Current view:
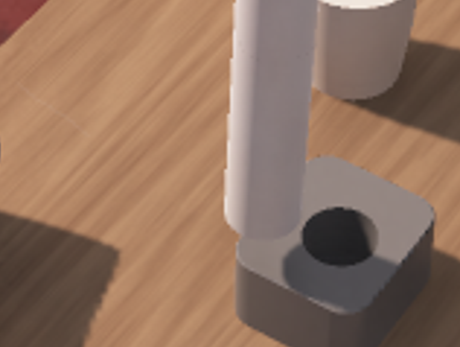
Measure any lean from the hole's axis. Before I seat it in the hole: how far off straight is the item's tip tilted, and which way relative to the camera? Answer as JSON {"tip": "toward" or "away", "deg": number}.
{"tip": "away", "deg": 2}

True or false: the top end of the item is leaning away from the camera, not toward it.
False

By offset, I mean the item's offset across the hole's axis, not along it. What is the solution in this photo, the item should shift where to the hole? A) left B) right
B

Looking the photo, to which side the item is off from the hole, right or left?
Left

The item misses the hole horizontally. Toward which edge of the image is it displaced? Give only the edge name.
left

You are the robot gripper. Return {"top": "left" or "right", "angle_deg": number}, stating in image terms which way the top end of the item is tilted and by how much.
{"top": "right", "angle_deg": 2}

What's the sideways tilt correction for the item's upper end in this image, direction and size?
Left, 2°

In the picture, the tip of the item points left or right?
left

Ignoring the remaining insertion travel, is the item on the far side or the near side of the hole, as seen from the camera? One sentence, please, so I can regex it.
It is on the near side.

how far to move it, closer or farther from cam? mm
farther, 4 mm
